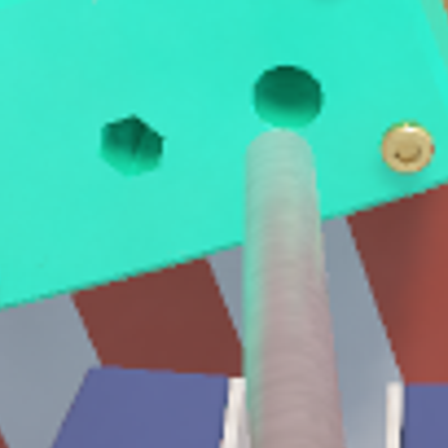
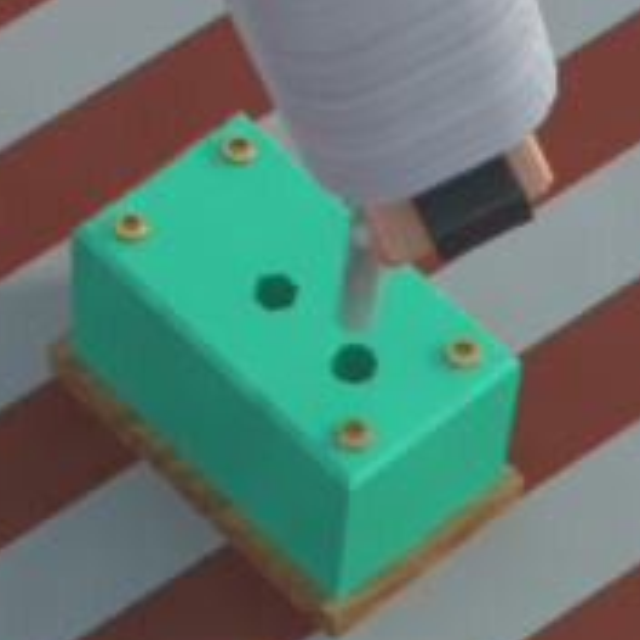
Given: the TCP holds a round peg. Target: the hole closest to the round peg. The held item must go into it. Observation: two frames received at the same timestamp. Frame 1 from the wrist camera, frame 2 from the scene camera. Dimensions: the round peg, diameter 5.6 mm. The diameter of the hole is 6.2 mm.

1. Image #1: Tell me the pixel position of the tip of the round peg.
(279, 161)

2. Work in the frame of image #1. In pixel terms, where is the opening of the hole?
(287, 99)

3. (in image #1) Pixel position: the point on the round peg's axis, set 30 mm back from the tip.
(290, 377)

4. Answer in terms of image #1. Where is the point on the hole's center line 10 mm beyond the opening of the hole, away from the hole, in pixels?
(280, 147)

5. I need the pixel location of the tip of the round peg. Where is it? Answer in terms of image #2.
(354, 314)

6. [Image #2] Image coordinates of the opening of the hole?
(353, 363)

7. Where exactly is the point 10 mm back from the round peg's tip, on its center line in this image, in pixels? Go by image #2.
(361, 273)

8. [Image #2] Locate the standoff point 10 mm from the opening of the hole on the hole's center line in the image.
(358, 318)

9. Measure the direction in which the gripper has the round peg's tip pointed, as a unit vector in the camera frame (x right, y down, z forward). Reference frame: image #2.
[0.03, 0.39, 0.92]

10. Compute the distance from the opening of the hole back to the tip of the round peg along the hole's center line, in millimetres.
11.2 mm

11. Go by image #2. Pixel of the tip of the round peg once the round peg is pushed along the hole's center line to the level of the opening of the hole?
(348, 364)

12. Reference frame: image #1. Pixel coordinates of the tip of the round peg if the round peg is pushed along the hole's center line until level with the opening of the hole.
(286, 105)

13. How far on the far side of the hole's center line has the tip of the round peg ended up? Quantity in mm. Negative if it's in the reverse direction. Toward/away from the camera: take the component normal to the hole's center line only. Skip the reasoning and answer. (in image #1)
0.6

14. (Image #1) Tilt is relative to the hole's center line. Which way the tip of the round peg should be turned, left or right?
It should be turned to the right.

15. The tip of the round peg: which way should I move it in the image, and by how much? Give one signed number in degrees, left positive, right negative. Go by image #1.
-5°

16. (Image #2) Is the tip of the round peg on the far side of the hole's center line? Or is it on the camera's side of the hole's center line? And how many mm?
camera's side, 0.3 mm
